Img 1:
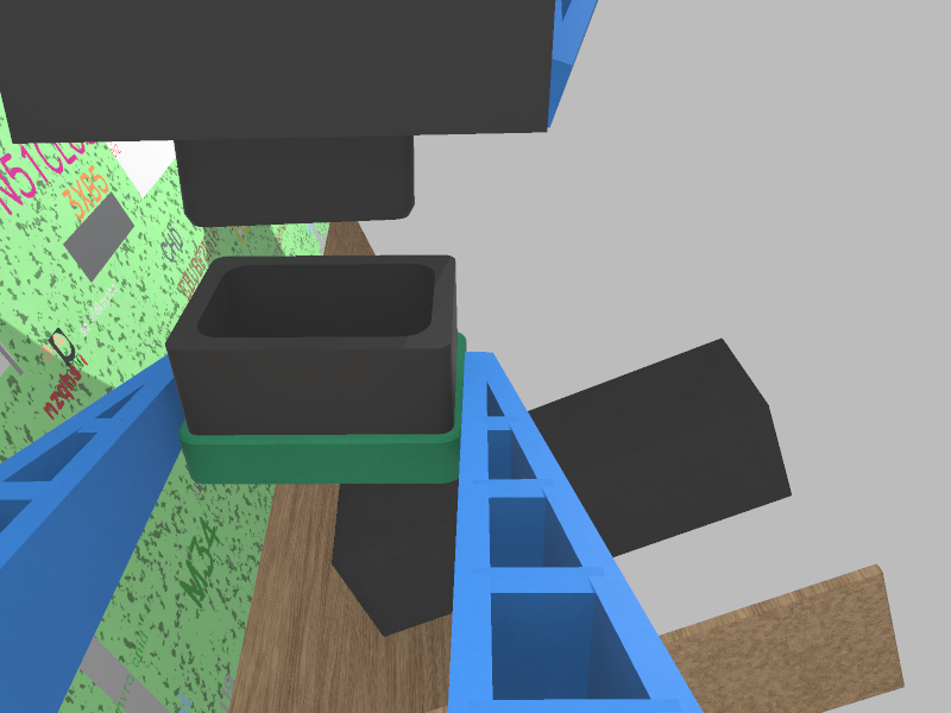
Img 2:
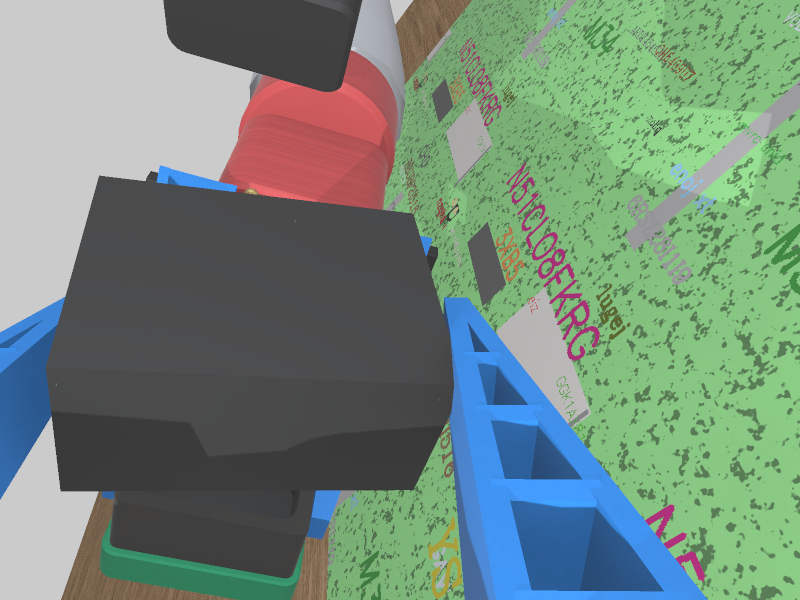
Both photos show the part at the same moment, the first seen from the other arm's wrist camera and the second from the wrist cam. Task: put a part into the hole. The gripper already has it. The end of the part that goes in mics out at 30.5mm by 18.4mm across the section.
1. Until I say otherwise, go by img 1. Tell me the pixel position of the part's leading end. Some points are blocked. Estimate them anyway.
[302, 204]

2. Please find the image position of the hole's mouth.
[321, 298]

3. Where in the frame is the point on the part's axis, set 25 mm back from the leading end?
[287, 15]

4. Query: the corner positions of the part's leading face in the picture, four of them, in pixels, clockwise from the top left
[201, 191], [396, 185], [411, 219], [189, 228]

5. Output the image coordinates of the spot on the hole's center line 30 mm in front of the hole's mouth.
[294, 97]

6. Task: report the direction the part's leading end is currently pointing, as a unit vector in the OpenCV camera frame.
[-0.02, 0.89, 0.45]

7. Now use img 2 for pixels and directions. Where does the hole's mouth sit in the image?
[226, 467]

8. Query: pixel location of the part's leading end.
[241, 432]

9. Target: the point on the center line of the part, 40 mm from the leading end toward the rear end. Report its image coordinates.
[266, 288]

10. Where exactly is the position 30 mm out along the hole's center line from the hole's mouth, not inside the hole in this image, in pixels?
[249, 364]

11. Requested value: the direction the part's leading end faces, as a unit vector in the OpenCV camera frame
[-0.25, 0.73, 0.64]

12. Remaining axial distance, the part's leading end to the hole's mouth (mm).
13.9 mm

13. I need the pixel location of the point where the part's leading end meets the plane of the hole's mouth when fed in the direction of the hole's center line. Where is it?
[231, 477]

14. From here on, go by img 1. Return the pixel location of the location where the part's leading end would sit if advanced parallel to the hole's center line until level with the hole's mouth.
[314, 289]

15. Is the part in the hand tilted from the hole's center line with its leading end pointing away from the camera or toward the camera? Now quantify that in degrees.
Toward, 7°

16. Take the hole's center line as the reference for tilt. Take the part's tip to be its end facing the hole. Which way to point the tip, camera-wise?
Away from the camera.

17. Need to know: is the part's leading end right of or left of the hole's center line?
Left

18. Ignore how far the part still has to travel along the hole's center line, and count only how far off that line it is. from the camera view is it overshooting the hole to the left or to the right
to the left

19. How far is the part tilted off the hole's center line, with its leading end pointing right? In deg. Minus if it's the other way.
-3

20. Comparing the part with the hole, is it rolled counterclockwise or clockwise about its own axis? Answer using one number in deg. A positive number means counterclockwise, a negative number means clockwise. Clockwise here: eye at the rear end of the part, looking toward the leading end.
12

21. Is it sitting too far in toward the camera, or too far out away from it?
Too far out away from it

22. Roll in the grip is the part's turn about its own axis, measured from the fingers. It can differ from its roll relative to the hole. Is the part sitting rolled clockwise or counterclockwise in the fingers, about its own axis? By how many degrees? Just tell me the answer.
Counterclockwise, 10°

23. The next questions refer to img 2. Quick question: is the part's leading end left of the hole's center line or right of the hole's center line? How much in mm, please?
Right, 1.5 mm

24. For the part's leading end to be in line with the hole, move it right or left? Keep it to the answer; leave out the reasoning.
Left
